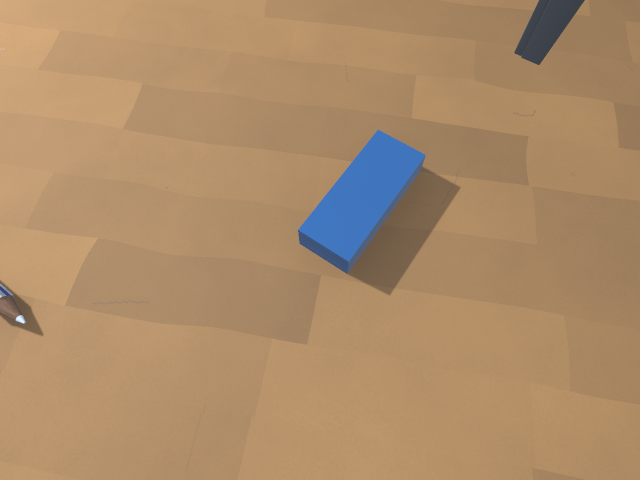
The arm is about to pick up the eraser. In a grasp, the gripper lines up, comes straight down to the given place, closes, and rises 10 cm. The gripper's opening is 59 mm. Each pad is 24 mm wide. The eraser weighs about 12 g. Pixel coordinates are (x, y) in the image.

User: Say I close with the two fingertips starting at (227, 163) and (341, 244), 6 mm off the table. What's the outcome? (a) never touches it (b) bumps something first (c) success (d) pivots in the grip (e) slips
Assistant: b
